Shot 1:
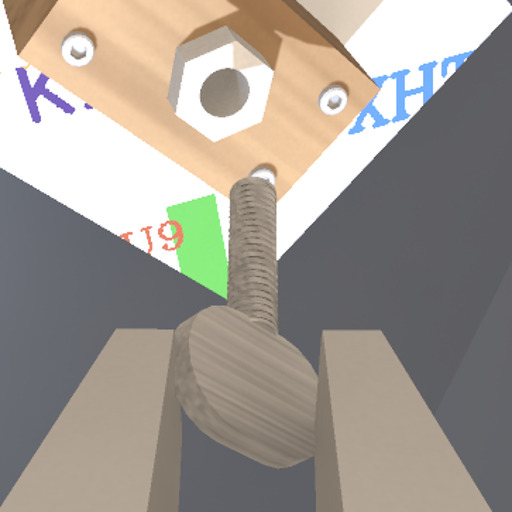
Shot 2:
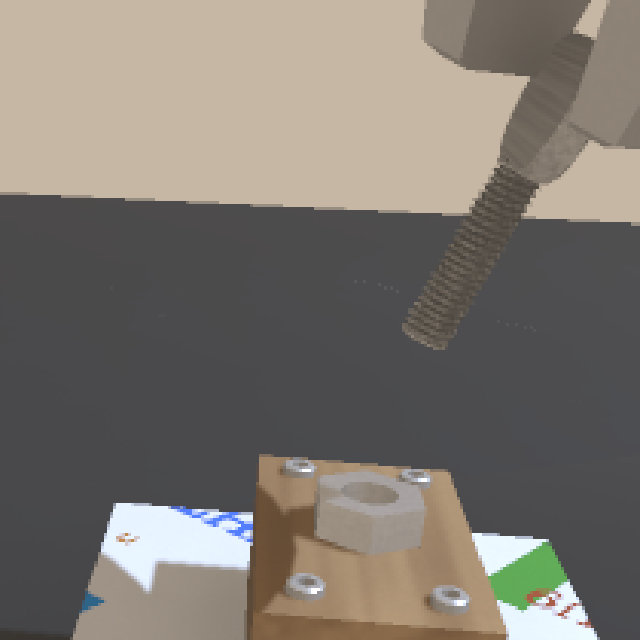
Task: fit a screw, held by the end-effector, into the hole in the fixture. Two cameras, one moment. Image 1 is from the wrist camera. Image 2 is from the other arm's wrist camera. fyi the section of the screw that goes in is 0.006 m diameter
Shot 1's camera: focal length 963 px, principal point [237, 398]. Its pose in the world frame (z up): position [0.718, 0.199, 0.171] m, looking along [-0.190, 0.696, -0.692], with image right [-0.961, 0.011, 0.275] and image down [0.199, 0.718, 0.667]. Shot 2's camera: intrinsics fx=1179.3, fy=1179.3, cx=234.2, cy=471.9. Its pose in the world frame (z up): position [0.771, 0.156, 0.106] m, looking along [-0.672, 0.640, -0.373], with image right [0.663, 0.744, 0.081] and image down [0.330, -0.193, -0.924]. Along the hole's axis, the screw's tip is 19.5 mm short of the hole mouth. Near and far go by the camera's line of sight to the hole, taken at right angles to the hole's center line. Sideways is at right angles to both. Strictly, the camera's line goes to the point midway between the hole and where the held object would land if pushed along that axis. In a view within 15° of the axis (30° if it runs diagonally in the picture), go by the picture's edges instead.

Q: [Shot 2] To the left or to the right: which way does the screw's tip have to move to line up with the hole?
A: Left
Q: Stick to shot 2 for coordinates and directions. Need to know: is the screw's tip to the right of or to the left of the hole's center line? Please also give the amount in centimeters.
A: 0.4 cm right
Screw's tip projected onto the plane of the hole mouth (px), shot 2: [400, 491]
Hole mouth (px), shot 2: [370, 492]
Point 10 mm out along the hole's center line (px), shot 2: [380, 415]
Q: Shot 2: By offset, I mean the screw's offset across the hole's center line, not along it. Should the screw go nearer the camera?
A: Yes
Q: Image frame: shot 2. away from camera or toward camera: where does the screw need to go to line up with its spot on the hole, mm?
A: toward camera, 2 mm
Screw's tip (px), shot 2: [422, 338]
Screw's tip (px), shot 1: [253, 192]
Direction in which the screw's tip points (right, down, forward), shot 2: [-0.44, 0.81, 0.39]
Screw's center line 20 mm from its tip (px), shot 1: [252, 322]
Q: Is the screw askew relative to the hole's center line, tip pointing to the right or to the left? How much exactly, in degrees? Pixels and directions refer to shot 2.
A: 22° left
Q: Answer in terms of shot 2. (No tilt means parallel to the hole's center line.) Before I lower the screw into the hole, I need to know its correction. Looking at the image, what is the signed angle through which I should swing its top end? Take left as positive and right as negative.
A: 22°
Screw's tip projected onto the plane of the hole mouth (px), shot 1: [212, 119]
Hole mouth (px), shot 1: [224, 93]
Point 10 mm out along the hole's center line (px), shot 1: [245, 128]
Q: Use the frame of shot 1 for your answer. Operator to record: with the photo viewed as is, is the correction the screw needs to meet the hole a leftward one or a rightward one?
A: Rightward
